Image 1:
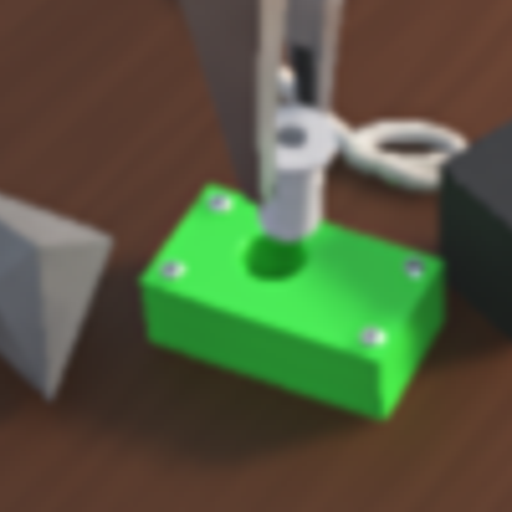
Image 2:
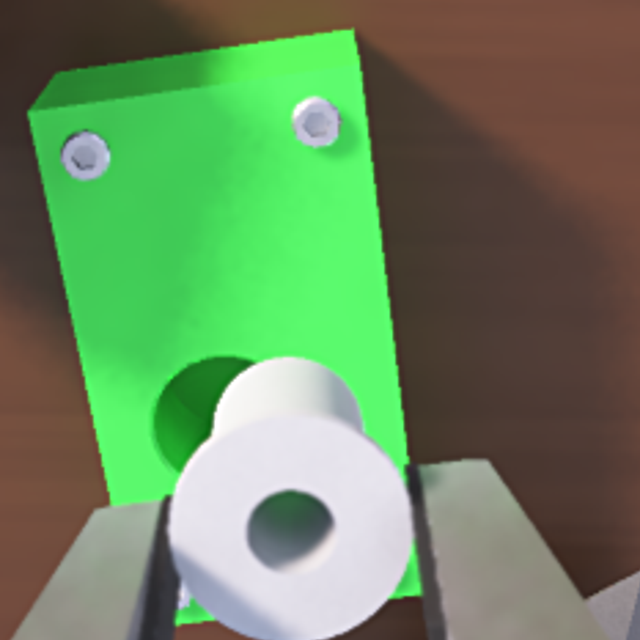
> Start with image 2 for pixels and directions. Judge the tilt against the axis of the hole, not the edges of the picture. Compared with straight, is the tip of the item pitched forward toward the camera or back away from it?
The tip is pitched back away from the camera.
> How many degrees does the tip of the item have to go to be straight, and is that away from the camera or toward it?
6.2°, toward the camera
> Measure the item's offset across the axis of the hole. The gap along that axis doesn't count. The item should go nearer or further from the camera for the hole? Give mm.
Further, 12.0 mm.
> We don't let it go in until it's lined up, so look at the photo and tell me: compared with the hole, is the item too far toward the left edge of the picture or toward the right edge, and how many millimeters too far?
Toward the right edge, 6.9 mm
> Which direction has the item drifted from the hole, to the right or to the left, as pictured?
It has drifted to the right.
